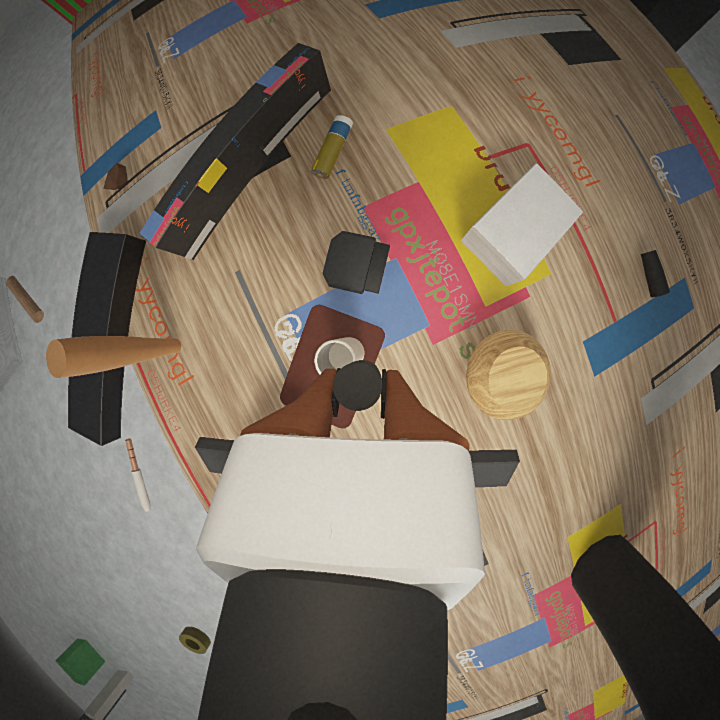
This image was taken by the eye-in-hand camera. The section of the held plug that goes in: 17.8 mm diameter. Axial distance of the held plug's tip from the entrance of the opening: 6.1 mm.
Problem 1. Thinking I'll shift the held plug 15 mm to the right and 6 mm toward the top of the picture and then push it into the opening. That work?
Not yet. That move goes the wrong way. Shift the held plug 15 mm to the left and 6 mm toward the top of the picture. Then guide it straight in.
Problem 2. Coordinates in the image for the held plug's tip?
(364, 375)
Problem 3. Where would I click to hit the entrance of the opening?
(335, 361)
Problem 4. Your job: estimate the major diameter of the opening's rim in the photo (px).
37 px
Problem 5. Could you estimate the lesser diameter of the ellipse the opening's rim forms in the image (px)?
36 px
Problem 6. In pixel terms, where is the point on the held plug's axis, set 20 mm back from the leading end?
(360, 381)
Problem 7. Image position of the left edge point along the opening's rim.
(317, 360)
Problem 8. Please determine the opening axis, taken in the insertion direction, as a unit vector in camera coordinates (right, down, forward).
[0.09, -0.10, 0.99]
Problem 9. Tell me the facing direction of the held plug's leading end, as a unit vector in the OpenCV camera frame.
[0.11, -0.09, 0.99]
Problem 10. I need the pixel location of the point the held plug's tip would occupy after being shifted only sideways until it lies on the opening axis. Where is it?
(333, 362)
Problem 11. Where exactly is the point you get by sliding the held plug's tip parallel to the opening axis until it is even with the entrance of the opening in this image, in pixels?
(365, 373)
